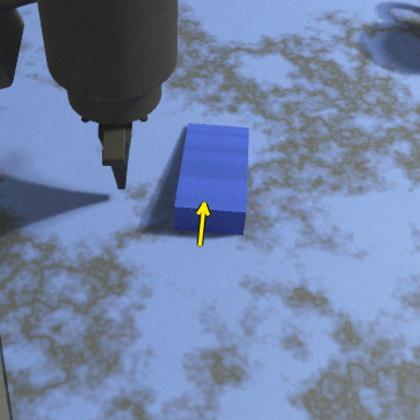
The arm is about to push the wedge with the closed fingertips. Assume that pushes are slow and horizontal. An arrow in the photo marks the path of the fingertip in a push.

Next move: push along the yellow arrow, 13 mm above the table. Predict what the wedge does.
It slides along with almost no turn.
